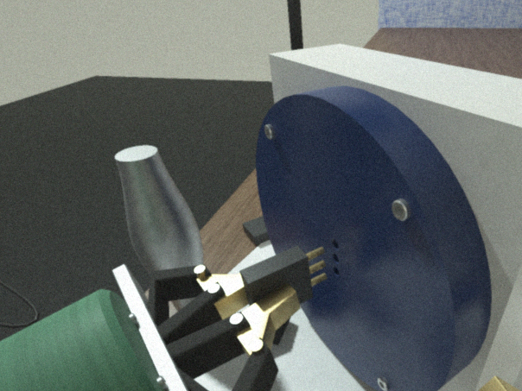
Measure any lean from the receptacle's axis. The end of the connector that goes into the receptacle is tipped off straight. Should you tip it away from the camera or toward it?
away
